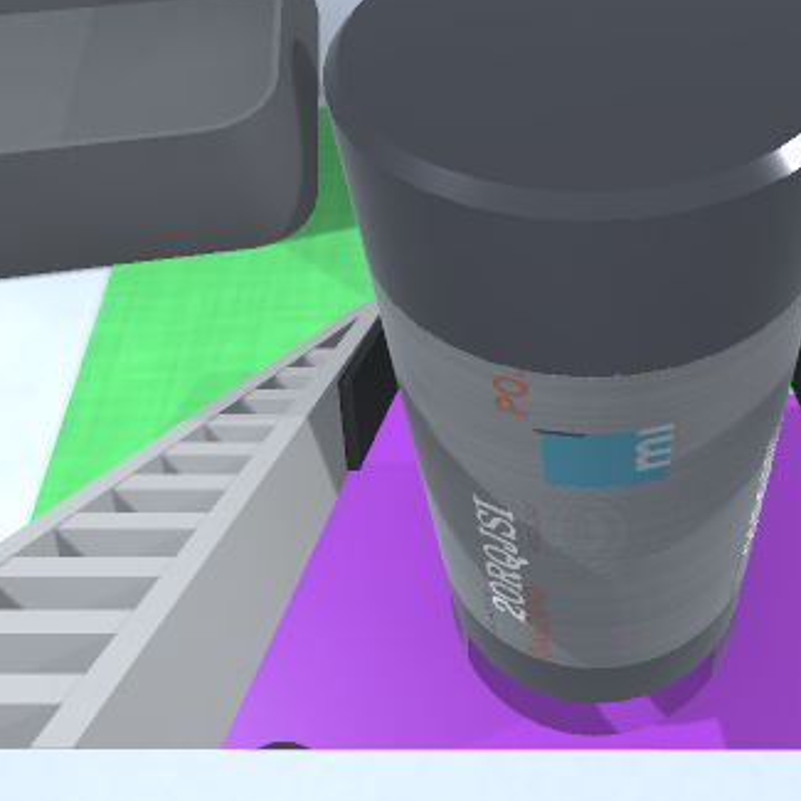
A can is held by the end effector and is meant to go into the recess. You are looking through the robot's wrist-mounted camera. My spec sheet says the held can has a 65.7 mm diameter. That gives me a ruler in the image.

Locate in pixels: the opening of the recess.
(594,580)
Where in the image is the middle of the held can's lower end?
(595,557)
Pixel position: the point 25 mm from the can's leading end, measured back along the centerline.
(594,499)
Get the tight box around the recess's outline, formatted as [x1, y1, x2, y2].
[451, 451, 736, 735]
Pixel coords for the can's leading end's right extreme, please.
(731,564)
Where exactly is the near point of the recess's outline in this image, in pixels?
(586,735)
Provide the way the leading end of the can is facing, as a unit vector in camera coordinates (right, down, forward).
[0.02, 0.70, 0.72]
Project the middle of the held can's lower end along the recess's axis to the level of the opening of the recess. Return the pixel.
(594,578)
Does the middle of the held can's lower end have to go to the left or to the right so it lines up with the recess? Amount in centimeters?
0.00 cm
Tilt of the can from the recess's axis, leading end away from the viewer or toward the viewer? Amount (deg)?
7° toward
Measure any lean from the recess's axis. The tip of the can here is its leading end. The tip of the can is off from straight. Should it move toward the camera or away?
away
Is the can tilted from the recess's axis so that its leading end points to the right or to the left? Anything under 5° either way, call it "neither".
neither
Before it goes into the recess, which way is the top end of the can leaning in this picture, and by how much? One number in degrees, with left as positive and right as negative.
2°
